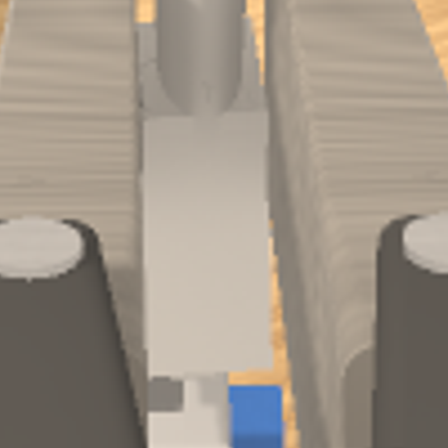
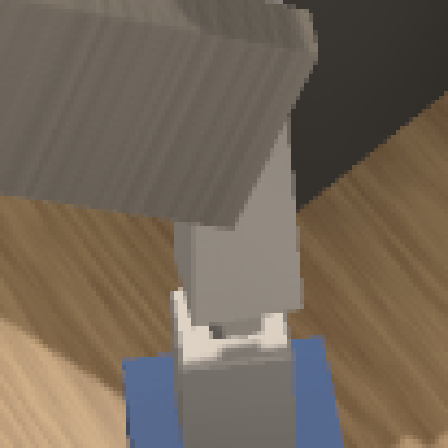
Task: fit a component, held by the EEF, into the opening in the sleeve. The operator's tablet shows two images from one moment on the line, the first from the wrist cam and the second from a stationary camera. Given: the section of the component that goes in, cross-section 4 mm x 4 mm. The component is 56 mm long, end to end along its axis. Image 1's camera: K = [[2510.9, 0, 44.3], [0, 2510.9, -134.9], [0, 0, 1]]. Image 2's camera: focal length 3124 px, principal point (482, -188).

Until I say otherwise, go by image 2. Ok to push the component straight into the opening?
Not yet. Twist the component 4° clockwise, as seen from its tail end. Move the component 0.8 mm left and 2.8 mm away from the camera. Then slide it straight in.
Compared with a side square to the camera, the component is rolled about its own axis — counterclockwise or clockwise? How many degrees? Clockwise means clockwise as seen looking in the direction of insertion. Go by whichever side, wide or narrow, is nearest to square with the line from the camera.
Unclear from this view: probably between 13° clockwise and 22° counterclockwise. I'd look again from closer, or from another side.
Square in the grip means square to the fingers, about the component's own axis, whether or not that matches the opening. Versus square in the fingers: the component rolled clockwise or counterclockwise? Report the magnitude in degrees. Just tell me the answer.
4° counterclockwise
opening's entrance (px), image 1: (154, 387)
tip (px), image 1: (193, 357)
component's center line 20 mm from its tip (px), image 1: (196, 180)
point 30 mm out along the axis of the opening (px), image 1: (154, 117)
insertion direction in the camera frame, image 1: [0.03, 0.74, 0.68]
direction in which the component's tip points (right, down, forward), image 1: [0.03, 0.74, 0.68]
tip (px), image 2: (239, 321)
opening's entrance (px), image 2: (230, 321)
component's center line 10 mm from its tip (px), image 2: (237, 246)
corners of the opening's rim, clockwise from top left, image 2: (206, 308), (250, 303), (255, 335), (211, 340)
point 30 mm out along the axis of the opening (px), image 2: (222, 91)
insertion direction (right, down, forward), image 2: [-0.02, 0.81, 0.59]
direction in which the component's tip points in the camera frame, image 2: [-0.02, 0.81, 0.59]
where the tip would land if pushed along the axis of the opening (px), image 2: (240, 342)
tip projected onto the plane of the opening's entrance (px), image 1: (193, 380)
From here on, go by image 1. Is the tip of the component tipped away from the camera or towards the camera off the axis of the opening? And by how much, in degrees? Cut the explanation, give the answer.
0°
